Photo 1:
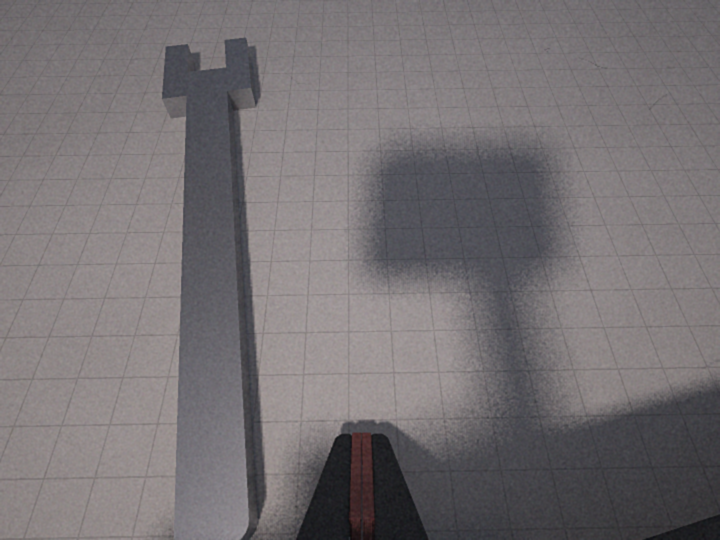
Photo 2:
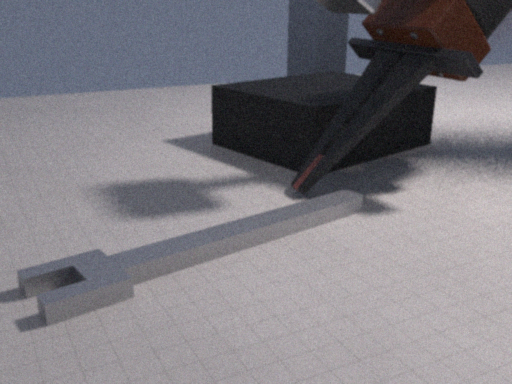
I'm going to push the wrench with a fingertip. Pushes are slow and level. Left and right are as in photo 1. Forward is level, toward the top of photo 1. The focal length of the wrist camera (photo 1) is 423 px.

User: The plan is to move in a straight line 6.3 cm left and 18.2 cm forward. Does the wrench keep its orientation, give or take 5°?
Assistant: No
